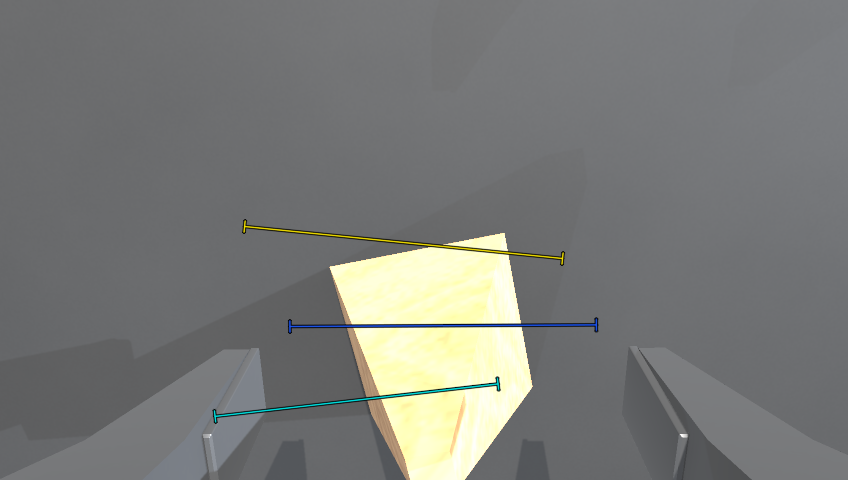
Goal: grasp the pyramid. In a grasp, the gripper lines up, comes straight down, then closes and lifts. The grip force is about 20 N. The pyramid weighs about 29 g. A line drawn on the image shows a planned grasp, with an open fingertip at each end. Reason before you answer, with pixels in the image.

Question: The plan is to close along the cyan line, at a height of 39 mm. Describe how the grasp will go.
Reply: Open fingertips: [215, 416] and [498, 383]
Way in: clear.
The fingers overlap it by 18 mm from their tips.
Width at the pads: 20 mm
Once gripped, the pads press on it about 20° from head-on.
Weight: about 29 g
Center of mass: [433, 361], 5 mm horizontally from the middle of where it's gripped
The pads can hold that.
Answer: It's held firmly, and lifts cleanly.
